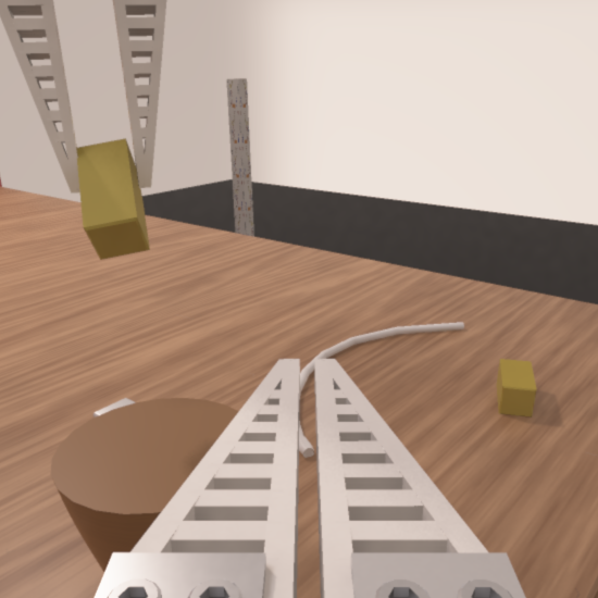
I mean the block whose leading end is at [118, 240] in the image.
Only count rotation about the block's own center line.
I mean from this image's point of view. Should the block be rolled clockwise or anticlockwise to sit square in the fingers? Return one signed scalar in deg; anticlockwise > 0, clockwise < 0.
-10

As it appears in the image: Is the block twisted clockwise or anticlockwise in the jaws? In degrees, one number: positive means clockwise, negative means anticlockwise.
-10

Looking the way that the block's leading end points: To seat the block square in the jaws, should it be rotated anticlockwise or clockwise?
Anticlockwise
